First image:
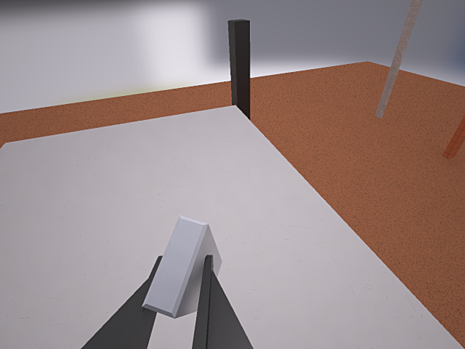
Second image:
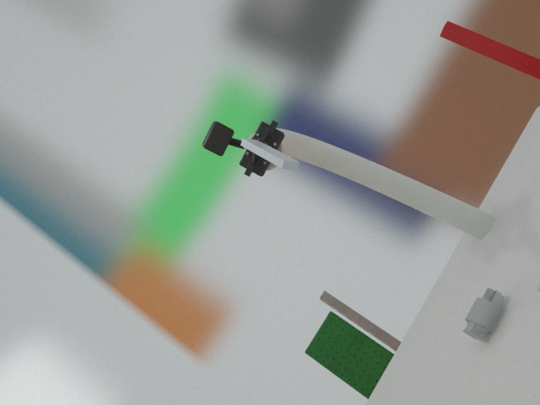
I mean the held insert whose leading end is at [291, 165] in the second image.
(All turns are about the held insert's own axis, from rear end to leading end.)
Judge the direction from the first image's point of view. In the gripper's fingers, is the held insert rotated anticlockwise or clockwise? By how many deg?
Clockwise, 18°

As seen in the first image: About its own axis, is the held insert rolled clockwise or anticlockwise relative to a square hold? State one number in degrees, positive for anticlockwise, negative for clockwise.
-18

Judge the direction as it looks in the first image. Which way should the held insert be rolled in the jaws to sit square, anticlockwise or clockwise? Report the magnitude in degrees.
Anticlockwise, 18°

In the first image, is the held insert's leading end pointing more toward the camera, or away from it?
Away
